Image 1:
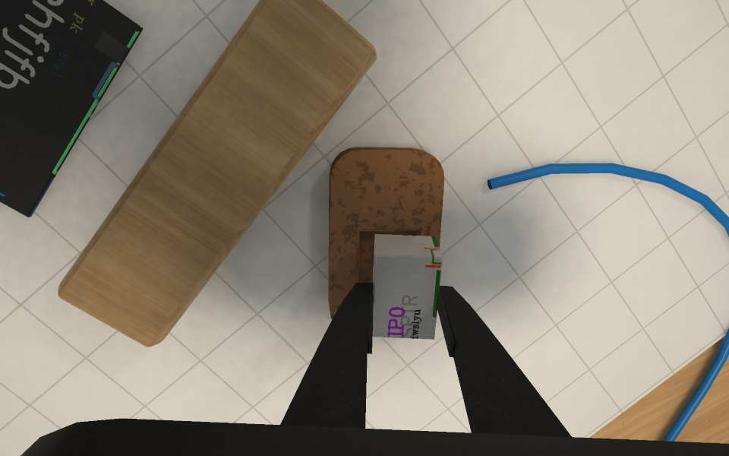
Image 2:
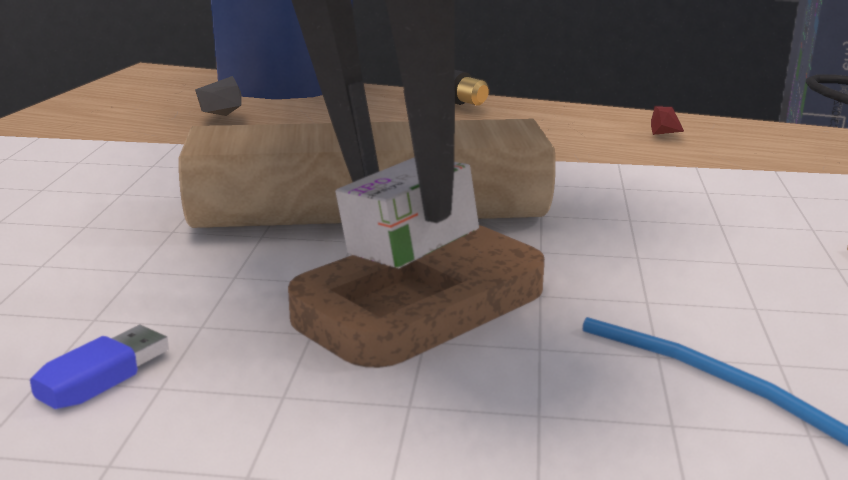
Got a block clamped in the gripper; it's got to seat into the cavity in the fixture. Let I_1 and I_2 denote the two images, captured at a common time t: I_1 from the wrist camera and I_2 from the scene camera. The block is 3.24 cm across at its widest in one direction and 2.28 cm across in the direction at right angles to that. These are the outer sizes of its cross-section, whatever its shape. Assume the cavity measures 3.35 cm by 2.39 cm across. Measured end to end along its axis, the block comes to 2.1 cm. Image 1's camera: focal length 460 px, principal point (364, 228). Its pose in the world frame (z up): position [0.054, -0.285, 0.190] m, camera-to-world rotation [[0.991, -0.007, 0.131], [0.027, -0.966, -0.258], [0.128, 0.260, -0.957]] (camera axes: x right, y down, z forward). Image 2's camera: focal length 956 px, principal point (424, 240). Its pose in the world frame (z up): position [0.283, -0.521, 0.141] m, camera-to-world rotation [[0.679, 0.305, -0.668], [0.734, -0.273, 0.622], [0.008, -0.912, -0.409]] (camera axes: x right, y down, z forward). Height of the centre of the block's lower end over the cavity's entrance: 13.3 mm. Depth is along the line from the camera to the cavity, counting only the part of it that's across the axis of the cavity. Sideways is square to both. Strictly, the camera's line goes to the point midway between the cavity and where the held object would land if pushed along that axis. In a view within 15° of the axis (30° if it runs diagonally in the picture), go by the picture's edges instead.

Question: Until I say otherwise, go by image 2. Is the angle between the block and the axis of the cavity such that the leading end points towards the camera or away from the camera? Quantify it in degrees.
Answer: 3.1° towards
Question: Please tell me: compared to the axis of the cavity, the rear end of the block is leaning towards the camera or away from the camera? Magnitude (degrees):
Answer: 3.1° away
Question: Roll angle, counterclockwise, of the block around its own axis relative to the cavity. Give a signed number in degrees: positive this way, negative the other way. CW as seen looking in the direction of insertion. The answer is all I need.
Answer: 0.0
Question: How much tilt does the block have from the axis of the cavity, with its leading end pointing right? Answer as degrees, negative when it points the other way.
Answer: 9.3
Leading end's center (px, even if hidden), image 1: (402, 273)
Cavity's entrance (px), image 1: (387, 270)
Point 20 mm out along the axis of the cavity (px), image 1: (396, 289)
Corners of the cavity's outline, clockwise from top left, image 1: (360, 232), (417, 232), (413, 307), (358, 308)
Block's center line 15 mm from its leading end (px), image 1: (404, 291)
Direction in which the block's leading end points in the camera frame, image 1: [0.02, -0.34, 0.94]
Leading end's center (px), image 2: (414, 241)
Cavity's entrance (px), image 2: (397, 281)
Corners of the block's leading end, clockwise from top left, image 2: (350, 254), (427, 218), (476, 229), (398, 268)
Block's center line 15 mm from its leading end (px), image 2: (405, 194)
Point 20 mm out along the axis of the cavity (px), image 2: (396, 220)
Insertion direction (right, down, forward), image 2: [-0.01, 0.91, 0.41]
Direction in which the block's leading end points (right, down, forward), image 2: [0.16, 0.92, 0.36]
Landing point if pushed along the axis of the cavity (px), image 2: (413, 281)
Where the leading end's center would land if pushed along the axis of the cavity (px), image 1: (395, 262)
